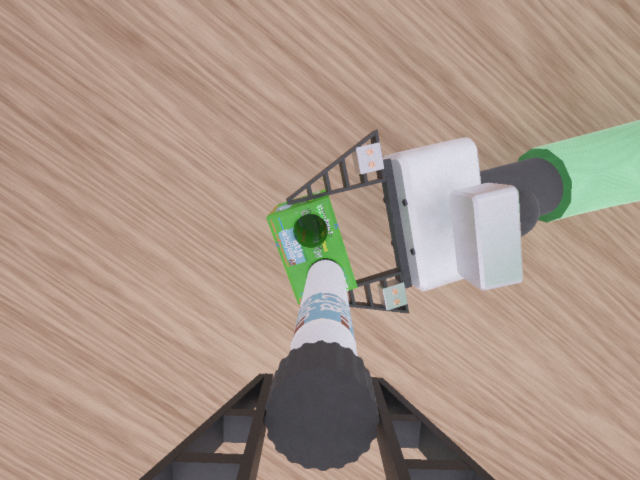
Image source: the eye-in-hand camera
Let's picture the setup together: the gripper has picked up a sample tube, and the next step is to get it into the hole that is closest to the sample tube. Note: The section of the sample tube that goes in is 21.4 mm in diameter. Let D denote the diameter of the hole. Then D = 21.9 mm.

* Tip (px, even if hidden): x=325, y=277
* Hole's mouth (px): x=325, y=274
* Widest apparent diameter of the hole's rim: 34 px
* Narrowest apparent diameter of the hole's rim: 32 px
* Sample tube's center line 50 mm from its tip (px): x=324, y=309
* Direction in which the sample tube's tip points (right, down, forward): [0.03, -0.17, 0.99]
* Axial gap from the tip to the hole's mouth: 16.5 mm
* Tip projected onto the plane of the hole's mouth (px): x=325, y=268
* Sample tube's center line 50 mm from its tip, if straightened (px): x=328, y=318
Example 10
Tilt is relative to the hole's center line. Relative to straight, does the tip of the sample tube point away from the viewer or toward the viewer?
away
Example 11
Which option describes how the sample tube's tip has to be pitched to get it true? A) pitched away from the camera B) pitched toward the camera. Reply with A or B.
B
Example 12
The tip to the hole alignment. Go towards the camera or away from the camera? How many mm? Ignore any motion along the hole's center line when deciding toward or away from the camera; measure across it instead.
Away, 4.6 mm
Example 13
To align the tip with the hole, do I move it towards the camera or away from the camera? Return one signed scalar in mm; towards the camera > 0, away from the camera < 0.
-4.6
